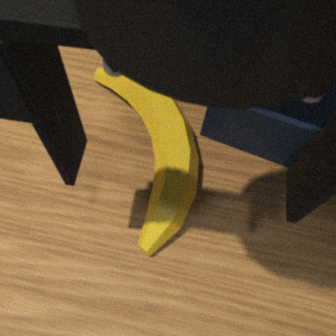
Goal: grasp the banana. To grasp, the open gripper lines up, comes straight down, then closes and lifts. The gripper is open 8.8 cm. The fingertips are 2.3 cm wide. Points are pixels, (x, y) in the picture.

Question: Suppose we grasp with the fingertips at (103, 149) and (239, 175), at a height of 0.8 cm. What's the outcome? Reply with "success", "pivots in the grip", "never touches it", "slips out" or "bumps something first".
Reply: success
